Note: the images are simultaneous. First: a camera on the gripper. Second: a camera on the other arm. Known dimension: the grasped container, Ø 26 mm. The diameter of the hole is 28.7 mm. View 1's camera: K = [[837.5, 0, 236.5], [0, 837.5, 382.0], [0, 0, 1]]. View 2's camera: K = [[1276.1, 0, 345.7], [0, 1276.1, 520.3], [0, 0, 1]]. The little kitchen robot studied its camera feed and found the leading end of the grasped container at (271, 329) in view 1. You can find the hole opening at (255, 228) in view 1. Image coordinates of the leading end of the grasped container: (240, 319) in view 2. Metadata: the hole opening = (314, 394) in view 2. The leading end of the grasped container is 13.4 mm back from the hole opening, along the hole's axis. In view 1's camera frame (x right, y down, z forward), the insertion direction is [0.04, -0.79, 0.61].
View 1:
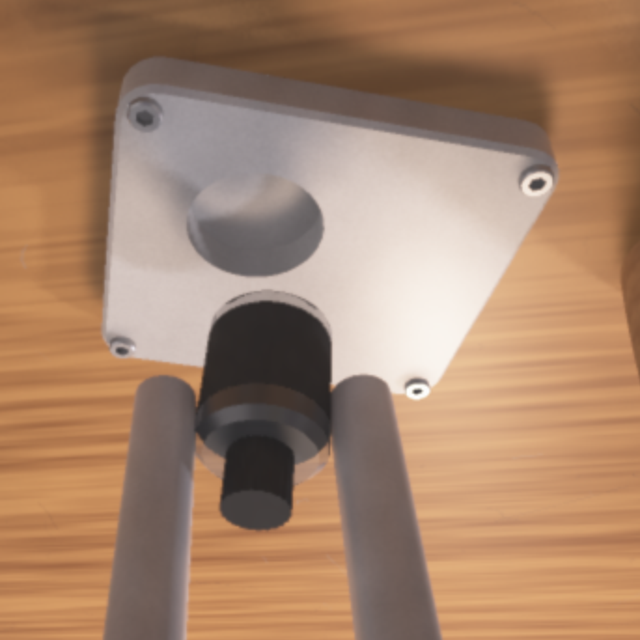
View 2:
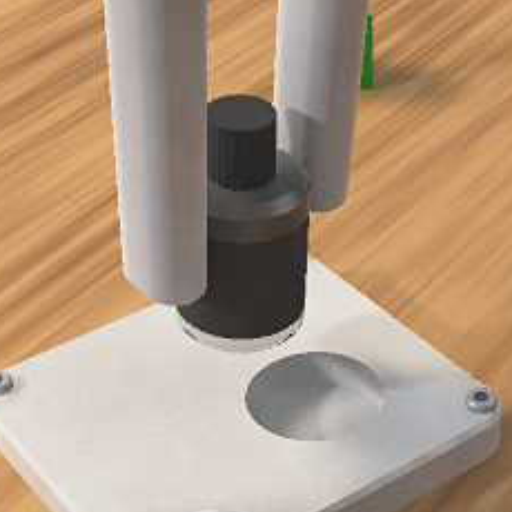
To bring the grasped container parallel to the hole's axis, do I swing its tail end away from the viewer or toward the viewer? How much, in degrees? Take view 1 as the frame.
Away, 4°

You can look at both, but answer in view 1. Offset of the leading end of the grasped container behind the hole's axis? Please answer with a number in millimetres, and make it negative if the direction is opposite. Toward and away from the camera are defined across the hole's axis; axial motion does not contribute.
16.4

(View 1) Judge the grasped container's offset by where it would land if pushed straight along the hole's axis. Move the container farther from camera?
No

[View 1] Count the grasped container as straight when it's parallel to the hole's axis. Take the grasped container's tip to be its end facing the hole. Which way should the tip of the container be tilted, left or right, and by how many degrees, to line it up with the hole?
Left, 3 degrees

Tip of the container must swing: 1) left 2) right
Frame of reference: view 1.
1
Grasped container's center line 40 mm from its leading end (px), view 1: (257, 484)
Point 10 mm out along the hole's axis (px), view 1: (253, 262)
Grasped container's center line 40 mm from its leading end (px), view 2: (240, 141)
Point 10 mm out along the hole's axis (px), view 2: (312, 356)
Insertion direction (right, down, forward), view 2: [0.02, 0.70, 0.71]
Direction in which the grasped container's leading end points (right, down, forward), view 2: [-0.06, 0.69, 0.72]
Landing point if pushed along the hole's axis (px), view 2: (245, 370)
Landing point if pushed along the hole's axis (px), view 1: (271, 284)

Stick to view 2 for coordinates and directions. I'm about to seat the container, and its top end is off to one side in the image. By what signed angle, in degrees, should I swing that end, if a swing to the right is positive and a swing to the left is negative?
-5°
